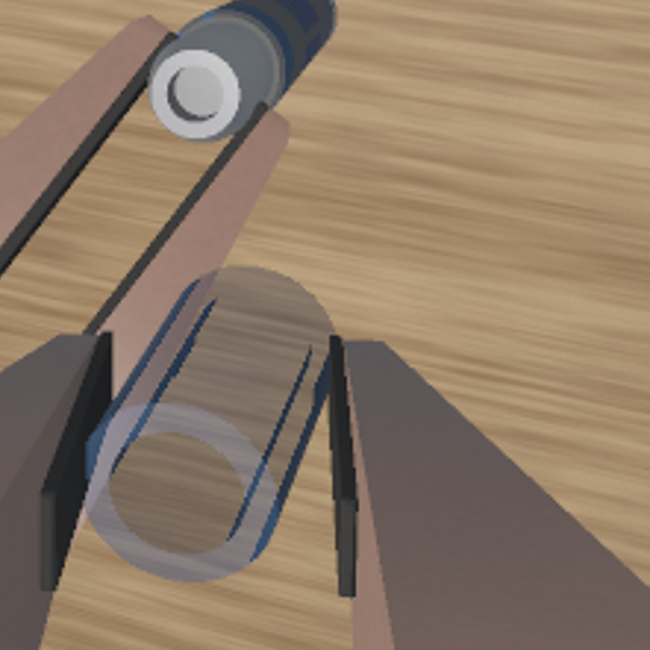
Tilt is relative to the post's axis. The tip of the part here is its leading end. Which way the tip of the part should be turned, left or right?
It should be turned to the left.

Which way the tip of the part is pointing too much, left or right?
It points too much to the right.

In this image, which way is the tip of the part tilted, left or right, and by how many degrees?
Right, 8 degrees

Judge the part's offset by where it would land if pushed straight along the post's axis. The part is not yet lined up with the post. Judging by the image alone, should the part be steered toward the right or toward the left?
Toward the left

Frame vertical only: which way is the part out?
Toward the bottom

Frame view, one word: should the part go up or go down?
up

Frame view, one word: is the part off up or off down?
down

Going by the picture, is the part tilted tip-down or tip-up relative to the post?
tip-up
